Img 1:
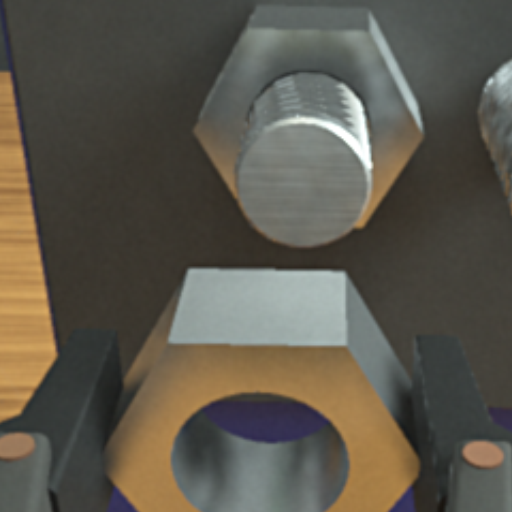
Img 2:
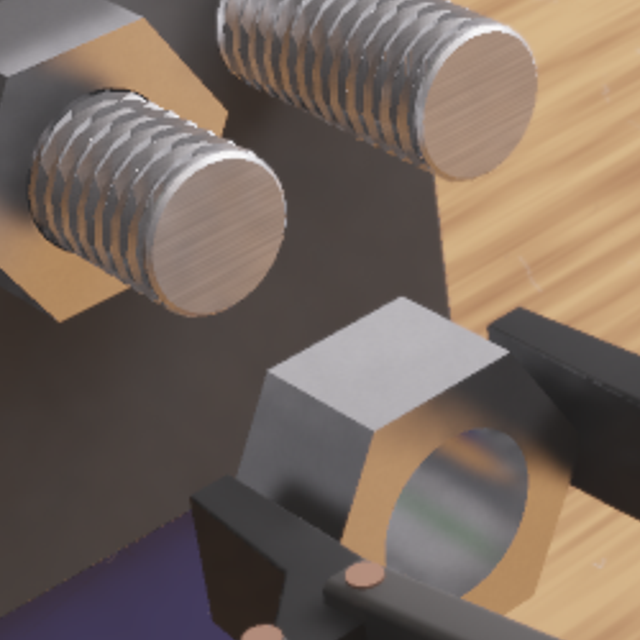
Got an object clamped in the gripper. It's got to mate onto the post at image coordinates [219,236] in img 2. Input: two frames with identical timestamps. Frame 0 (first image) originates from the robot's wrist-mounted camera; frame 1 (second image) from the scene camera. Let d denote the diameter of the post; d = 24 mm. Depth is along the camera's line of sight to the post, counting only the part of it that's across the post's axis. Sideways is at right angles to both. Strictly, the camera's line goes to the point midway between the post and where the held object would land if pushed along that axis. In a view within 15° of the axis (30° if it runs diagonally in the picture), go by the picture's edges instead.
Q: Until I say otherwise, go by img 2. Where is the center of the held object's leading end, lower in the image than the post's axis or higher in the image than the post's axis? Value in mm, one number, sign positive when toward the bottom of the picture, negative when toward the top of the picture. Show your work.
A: Leading end at (352, 456), post at (219, 236)
Gap along the axis ≈ 28.3 mm
Pushed straight on, it lands at (218, 377)
Its miss has a component of 123.6 px toward the bottom of the picture
Scale that way ≈ 7.47 px/mm
Offset = 123.6 / 7.47 = 16.5 mm
Final answer: 16.5
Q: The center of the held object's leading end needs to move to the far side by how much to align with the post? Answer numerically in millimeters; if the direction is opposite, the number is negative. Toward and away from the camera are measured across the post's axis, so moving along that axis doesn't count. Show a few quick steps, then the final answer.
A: Img 2: leading end at (352, 456), post at (219, 236)
Img 1: leading end at (269, 381), post at (302, 186)
Let g be the gap along the axis, d the offset away from img 2's camera, and s the offset downward in img 2
s ≈ 16.6 mm
In img 2 it looks 28.2 mm out along the axis: 0.69 g + 0.73 d - 0.02 s = 28.2
In img 1 it looks -2.0 mm across the axis (right is positive): 0.73 d - 0.68 s = -2.0
Solving: g = 27.9 mm, d = 12.7 mm
Final answer: -12.7
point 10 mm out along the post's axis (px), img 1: (300, 210)
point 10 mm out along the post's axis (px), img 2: (267, 261)
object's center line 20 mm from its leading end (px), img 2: (456, 516)
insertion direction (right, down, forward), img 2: [-0.70, -0.38, 0.60]
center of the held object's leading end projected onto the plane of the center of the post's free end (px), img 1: (280, 293)
